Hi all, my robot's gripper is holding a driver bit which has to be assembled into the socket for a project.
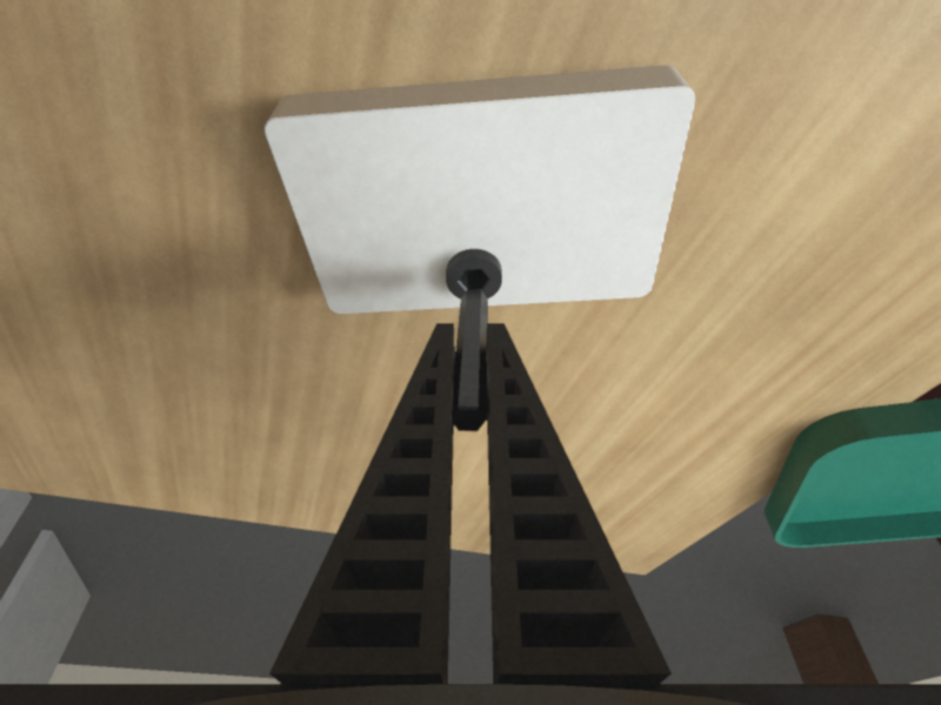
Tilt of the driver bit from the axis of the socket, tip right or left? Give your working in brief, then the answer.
Tip at (474, 299)
30 mm back along its center line: (470, 369)
If it were straight, that would be at (475, 392)
The difference has a component of 4.1 px left
At about 4.83 px/mm, that's 4.1 / 4.83 = 0.8 mm
Its rear end leans asin(0.8 / 30) = 2° that way, so its tip points right
Answer: right

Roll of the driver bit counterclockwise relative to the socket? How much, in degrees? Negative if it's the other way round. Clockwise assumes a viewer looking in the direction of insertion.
-4

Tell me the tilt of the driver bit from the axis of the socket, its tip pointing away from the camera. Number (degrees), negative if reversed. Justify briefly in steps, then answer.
If it were straight, the driver bit would be seen about 41° from end-on
It's seen about 28° from end-on
Its rear end leans 41 - 28 = 13° towards the camera, so its tip points away from the camera
Answer: 13

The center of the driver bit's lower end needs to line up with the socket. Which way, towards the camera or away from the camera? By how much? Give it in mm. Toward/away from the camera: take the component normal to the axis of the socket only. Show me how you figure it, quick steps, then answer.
Tip at (474, 299), socket at (474, 280)
Gap along the axis ≈ 8.6 mm
Pushed straight in, it lands at (474, 277)
Its miss has a component of 2.8 px towards the camera
Scale that way ≈ 3.0 px/mm
Offset = 2.8 / 3.0 = 0.9 mm
Answer: 0.9 mm away
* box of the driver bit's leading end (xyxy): [463, 290, 485, 308]
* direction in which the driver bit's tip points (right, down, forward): [0.03, -0.56, 0.83]
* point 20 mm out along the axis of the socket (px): (474, 334)
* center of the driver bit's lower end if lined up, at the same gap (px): (474, 302)
